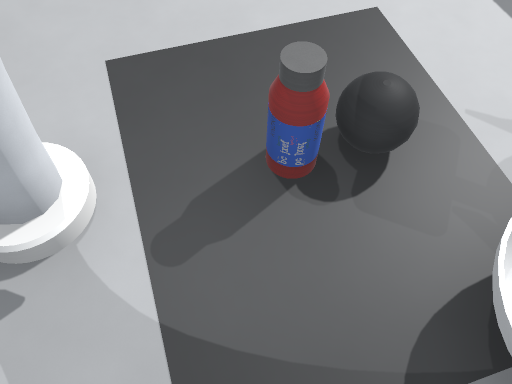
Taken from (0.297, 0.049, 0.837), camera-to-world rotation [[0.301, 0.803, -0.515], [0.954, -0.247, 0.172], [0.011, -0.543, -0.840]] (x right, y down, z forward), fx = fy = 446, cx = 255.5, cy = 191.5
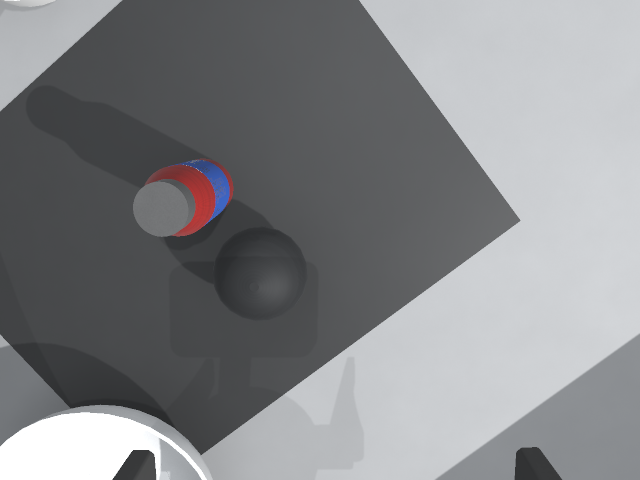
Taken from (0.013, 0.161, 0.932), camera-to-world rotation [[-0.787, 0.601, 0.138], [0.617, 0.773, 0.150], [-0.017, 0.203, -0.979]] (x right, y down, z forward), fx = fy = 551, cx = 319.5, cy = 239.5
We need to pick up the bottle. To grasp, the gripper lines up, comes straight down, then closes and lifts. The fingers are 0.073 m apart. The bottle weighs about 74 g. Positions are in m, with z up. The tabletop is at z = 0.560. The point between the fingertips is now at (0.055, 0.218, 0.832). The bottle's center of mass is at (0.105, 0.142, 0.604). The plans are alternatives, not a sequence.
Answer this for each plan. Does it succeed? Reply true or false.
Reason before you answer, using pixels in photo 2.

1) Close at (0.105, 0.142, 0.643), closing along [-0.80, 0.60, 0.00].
Open fingertips: (103, 207) and (239, 205)
Their height above the table: 0.083 m
Way in: clear.
The fingers overlap it by 0.016 m from their tips.
Width at the pads: 0.027 m
Once gripped, the pads press on it head-on.
Weight: about 74 g
Center of mass: (188, 195), 0.001 m horizontally from the middle of where it's gripped
The pads can hold that.
Answer: true

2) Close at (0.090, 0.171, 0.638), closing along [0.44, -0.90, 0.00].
Open fingertips: (165, 200) and (288, 258)
Their height above the table: 0.078 m
Way in: a finger hits the bottle at (143, 213).
Answer: false

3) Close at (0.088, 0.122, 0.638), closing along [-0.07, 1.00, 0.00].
Open fingertips: (123, 103) and (220, 206)
Their height above the table: 0.078 m
Way in: clear.
The fingers overlap it by 0.021 m from their tips.
They only catch its edge, so the first finger pushes it aside.
Answer: false
